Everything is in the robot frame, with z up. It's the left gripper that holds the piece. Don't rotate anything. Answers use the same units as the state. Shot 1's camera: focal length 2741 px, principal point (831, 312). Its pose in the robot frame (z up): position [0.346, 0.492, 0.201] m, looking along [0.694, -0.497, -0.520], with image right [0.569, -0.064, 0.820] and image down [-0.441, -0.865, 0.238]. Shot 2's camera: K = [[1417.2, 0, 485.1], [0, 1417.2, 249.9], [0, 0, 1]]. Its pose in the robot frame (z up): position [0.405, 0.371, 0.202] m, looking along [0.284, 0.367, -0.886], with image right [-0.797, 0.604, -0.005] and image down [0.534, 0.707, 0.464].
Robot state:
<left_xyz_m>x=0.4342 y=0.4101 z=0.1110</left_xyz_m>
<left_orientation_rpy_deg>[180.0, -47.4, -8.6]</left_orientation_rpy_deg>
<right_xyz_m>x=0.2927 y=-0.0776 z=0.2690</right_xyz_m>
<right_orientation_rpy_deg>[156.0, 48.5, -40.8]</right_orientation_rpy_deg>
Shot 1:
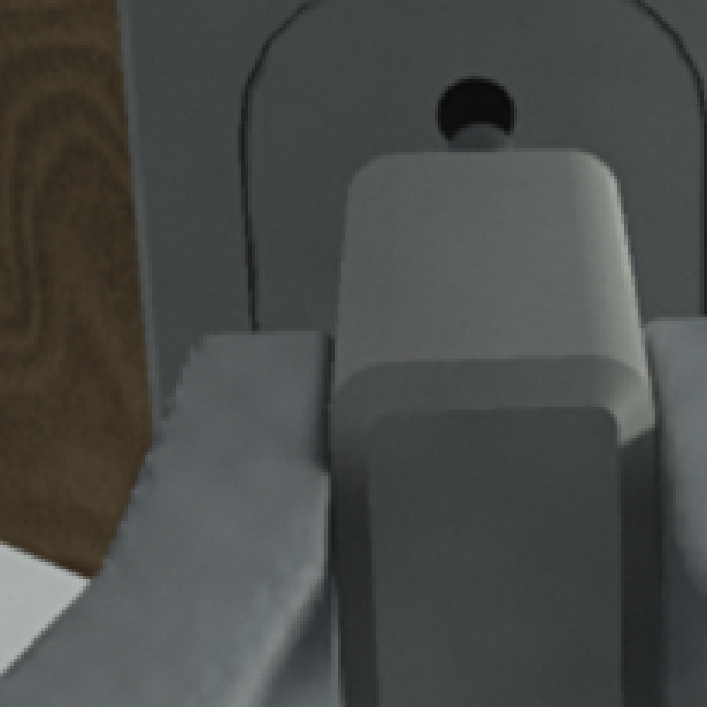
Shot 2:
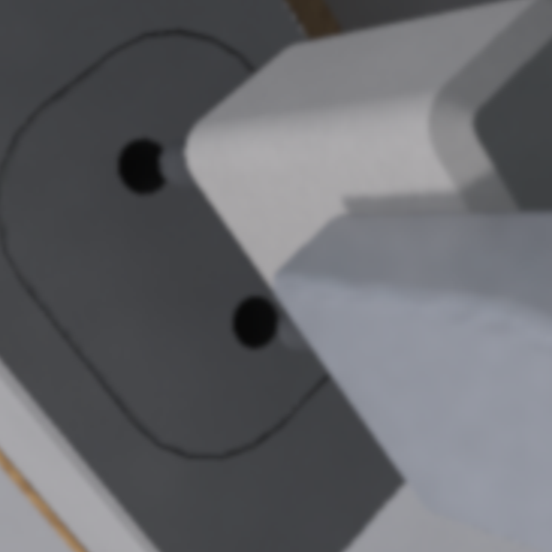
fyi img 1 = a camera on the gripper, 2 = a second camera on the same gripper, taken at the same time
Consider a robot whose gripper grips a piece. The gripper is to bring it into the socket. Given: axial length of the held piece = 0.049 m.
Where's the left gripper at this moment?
x=0.4342 y=0.4101 z=0.1110
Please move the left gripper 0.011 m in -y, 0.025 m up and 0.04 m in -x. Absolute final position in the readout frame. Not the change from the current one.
x=0.3942 y=0.3991 z=0.1360
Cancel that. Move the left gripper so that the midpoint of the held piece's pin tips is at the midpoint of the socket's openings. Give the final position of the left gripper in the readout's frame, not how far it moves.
x=0.4395 y=0.4094 z=0.1058
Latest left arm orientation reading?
[180.0, -47.4, -8.6]
